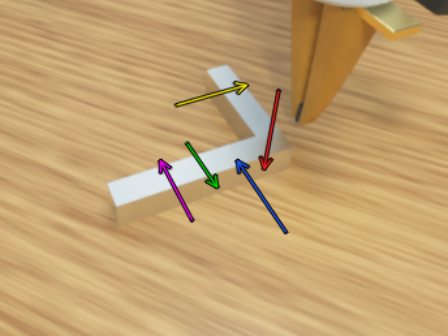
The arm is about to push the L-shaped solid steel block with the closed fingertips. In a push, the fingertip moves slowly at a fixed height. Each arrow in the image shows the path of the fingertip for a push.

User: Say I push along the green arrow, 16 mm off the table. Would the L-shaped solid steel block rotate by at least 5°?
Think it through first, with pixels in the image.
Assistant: The push goes from (187, 143) to (217, 186).
In the image, it goes mostly down.
The center of mass is at (217, 148). Projected to the push's height, it's at (218, 143).
The push's line passes left of the center of mass.
Pushing down, left of the center of mass, turns it counterclockwise.
Answer: Yes
